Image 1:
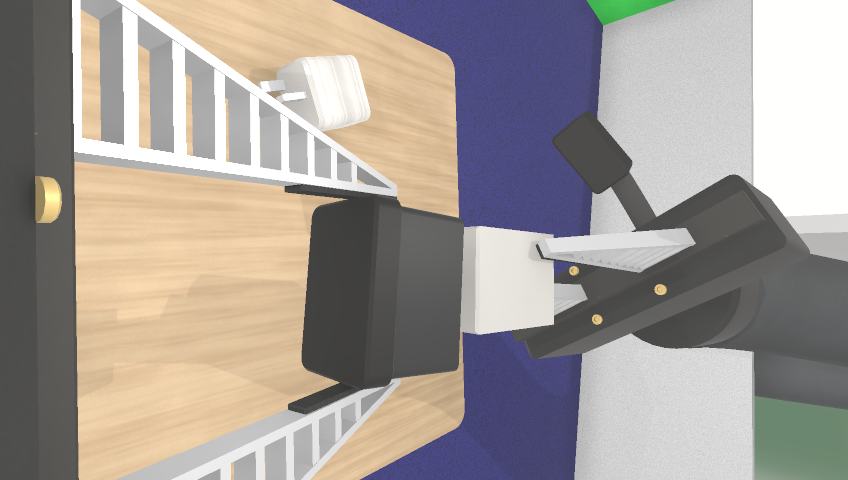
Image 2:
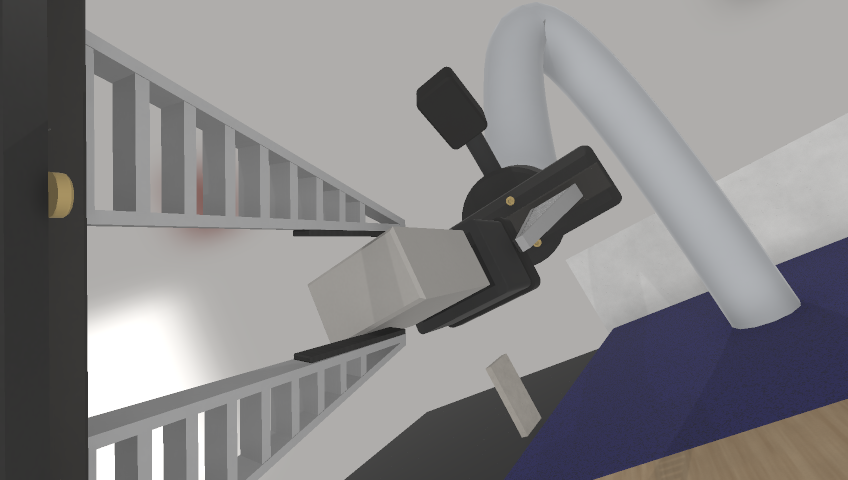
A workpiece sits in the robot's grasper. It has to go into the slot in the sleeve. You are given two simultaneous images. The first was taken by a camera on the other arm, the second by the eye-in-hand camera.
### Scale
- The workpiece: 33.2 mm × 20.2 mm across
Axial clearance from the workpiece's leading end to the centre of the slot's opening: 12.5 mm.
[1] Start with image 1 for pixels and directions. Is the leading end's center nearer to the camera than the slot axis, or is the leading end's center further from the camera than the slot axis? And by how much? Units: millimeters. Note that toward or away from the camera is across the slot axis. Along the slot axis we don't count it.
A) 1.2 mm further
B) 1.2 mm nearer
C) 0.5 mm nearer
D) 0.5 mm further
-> A
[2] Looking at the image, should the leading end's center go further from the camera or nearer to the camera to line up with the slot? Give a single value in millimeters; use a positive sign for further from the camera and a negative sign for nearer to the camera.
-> -1.2
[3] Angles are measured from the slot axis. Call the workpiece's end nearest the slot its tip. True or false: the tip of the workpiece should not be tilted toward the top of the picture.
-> False
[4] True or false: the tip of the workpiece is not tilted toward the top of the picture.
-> True
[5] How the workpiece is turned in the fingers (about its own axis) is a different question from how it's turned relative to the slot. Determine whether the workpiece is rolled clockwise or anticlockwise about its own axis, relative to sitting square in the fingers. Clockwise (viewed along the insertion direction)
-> Anticlockwise
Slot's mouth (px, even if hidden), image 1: [426, 291]
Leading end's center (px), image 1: [453, 278]
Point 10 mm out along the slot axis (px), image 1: [450, 292]
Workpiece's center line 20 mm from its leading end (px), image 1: [493, 278]
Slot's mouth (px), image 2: [445, 278]
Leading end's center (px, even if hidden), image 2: [438, 279]
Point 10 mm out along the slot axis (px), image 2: [431, 280]
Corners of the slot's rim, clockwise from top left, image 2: [402, 273], [469, 231], [495, 285], [423, 322]
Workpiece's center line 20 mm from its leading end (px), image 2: [408, 284]
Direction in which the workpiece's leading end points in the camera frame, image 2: [0.50, 0.00, 0.87]
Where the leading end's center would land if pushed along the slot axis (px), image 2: [455, 276]
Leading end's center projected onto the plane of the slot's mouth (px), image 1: [424, 276]
